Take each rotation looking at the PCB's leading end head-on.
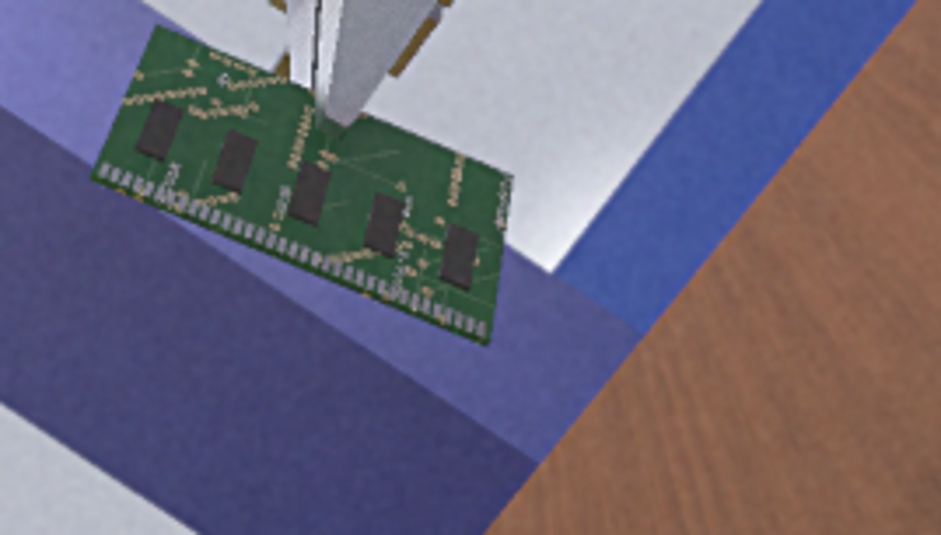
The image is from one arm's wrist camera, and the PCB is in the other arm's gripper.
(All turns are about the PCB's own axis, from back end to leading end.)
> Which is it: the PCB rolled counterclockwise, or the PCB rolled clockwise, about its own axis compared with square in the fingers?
Counterclockwise
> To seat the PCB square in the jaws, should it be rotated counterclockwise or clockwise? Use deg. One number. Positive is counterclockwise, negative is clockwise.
-7
